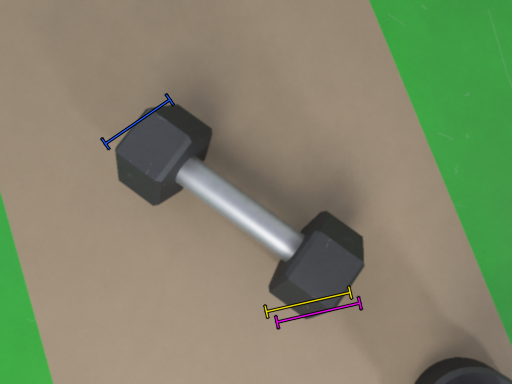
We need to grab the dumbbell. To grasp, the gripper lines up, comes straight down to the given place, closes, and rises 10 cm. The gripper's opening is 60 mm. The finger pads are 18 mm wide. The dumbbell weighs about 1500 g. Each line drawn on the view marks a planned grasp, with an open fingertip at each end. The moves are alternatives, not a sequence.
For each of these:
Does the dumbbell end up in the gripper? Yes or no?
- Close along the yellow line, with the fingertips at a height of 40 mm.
No
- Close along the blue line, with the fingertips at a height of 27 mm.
No
